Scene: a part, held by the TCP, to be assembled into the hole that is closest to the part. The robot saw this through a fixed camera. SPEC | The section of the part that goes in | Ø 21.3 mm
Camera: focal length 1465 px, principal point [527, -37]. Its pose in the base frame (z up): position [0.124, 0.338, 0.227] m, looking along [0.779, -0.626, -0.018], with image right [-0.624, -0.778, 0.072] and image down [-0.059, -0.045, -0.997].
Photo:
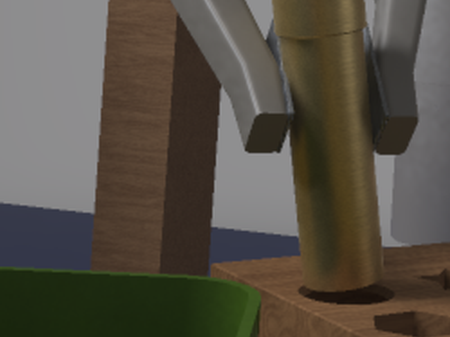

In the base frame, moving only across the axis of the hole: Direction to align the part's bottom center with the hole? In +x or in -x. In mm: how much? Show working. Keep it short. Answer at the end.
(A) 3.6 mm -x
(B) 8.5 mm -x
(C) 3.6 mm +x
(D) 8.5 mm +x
Move right ≈ 1.0 mm, along [-0.54, -0.84, 0.00]
Move away from the camera ≈ -3.6 mm, along [0.84, -0.54, 0.00]
x: 1.0 × -0.54 + -3.6 × 0.84 = -3.6 mm
Final answer: A

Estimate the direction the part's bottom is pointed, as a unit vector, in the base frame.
[-0.02, -0.17, -0.99]

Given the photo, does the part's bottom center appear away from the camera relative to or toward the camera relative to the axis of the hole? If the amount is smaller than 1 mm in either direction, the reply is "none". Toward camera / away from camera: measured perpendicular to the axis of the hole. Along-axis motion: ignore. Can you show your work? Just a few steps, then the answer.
Bottom at [343, 277], hole at [346, 292]
Gap along the axis ≈ 2.9 mm
Pushed straight in, it lands at [343, 288]
Its miss has a component of 3.4 px away from the camera
Scale that way ≈ 0.95 px/mm
Offset = 3.4 / 0.95 = 3.6 mm
Final answer: Away

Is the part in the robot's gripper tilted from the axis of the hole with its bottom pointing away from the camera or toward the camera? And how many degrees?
Away, 4°

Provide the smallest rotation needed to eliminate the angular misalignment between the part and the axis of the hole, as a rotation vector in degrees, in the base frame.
[10, -1, 0]

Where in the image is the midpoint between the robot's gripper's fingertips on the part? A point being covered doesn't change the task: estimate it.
[332, 134]

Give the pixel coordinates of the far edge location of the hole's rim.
[347, 282]

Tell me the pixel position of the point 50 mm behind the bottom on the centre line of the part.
[326, 91]

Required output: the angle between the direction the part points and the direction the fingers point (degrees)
50°

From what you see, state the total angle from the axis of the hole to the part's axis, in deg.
10°
